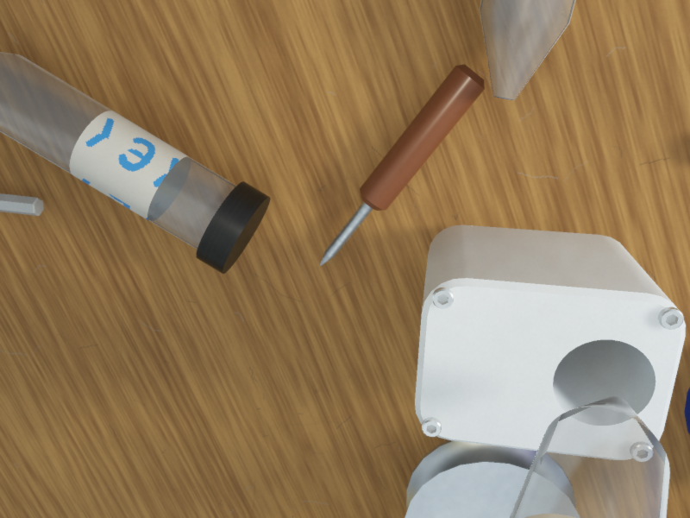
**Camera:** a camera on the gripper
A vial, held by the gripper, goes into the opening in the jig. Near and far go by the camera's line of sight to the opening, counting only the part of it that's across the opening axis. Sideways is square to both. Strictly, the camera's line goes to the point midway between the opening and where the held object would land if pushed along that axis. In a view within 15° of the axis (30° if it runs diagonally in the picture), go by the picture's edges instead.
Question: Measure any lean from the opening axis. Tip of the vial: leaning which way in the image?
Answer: Right
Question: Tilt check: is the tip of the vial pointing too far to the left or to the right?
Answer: right
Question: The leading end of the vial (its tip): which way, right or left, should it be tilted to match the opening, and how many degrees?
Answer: Left, 18°
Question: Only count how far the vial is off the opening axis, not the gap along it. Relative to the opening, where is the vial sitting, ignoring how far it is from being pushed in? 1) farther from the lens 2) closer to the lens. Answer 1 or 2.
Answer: 2
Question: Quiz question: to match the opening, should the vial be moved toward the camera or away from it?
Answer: Away from it
